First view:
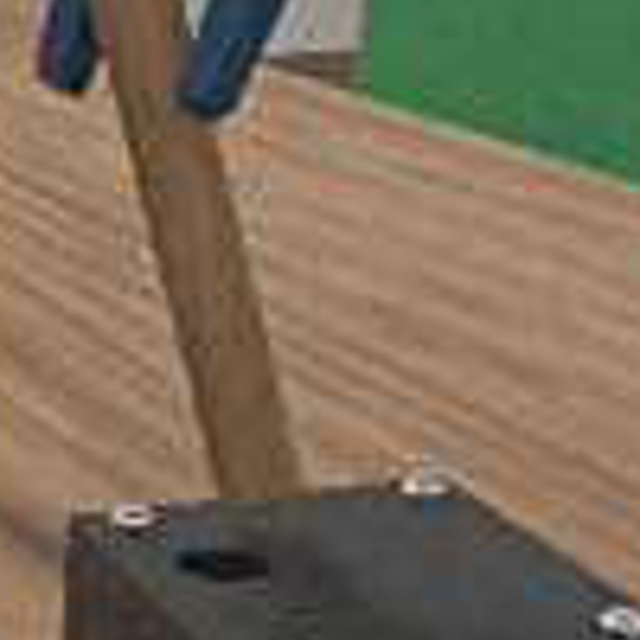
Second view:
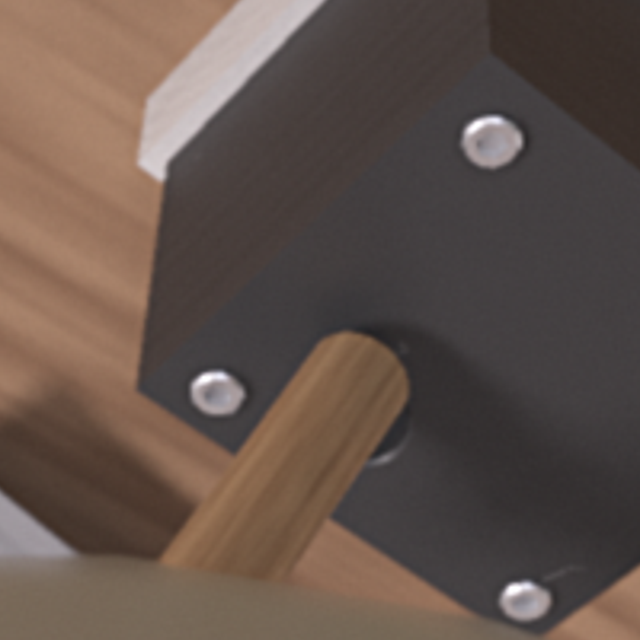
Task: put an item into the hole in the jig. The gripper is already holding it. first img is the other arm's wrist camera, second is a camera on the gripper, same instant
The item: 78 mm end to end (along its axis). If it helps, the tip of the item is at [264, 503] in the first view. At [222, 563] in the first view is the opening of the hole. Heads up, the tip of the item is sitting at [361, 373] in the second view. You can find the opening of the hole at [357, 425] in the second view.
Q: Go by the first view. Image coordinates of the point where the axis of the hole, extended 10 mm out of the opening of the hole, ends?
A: [229, 474]
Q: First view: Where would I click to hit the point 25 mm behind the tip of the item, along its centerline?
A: [206, 277]
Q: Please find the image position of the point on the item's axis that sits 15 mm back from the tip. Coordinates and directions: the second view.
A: [294, 469]
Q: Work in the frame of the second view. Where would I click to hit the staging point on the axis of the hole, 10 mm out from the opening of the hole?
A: [355, 495]
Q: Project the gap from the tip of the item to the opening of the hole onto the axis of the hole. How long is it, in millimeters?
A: 3.9 mm
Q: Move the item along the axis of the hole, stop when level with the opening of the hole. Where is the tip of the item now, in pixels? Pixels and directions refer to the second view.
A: [362, 346]
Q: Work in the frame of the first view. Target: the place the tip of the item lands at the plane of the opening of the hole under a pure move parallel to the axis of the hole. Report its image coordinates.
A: [260, 537]
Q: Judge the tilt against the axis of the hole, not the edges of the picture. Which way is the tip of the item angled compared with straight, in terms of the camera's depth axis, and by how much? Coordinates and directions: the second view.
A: Away from the camera, 2°
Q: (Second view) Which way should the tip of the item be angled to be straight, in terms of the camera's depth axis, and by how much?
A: Toward the camera, 2°
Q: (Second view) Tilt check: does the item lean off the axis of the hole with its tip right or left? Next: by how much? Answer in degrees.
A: 21° right
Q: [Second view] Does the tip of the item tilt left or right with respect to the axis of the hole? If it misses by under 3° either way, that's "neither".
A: Right
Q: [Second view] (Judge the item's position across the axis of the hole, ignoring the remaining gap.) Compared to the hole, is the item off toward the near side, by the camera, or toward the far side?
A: Toward the near side, 9.2 mm.
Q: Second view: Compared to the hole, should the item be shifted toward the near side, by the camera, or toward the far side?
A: Toward the far side, 9.2 mm.
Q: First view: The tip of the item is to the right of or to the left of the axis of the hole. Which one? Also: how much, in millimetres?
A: 3.8 mm right
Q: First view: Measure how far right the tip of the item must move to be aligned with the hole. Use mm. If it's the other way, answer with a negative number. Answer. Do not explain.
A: -3.8
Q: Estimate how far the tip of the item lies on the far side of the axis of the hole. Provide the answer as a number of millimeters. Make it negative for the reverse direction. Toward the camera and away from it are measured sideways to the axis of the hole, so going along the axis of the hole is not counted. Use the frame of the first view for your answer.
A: +8.4
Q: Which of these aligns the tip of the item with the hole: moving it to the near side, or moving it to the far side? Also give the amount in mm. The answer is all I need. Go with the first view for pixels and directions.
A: 8.4 mm to the near side
